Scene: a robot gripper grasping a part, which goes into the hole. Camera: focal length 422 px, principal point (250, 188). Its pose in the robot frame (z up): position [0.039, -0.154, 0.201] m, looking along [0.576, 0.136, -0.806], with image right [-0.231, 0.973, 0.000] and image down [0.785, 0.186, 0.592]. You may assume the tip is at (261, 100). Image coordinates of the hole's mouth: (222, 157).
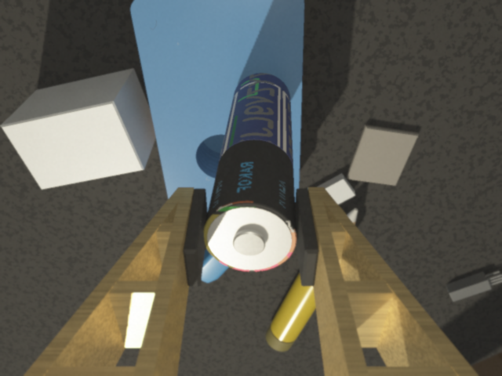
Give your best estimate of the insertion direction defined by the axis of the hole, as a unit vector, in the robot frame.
[0.00, 0.00, -1.00]
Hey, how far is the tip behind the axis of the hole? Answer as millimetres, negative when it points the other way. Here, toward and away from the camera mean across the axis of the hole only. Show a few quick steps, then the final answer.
Tip at (261, 100), hole at (222, 157)
Gap along the axis ≈ 2.2 mm
Pushed straight in, it lands at (261, 97)
Its miss has a component of 62.1 px toward the viewer
Scale that way ≈ 2.61 px/mm
Offset = 62.1 / 2.61 = 23.8 mm
=> -23.8
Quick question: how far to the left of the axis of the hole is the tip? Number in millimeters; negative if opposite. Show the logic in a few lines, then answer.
Tip at (261, 100), hole at (222, 157)
Gap along the axis ≈ 2.2 mm
Pushed straight in, it lands at (261, 97)
Its miss has a component of 36.8 px to the right
Scale that way ≈ 2.95 px/mm
Offset = 36.8 / 2.95 = 12.5 mm
=> -12.5
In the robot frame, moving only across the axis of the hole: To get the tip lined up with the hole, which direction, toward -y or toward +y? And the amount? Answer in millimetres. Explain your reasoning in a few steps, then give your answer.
Move to the right ≈ -12.5 mm, along [-0.18, 0.98, 0.00]
Move away from the viewer ≈ 23.8 mm, along [0.98, 0.18, 0.00]
y: -12.5 × 0.98 + 23.8 × 0.18 = -8.0 mm
=> -y, 8.0 mm
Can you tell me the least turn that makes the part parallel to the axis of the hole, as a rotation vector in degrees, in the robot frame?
[-3, -1, 0]
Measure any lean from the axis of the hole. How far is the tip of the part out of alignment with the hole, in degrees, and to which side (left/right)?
3 degrees, right
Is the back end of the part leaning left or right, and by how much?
Left, 3°
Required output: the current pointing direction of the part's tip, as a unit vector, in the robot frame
[-0.01, 0.06, -1.00]
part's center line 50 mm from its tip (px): (253, 194)
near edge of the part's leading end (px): (263, 72)
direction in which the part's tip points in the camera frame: [0.06, -0.59, 0.81]
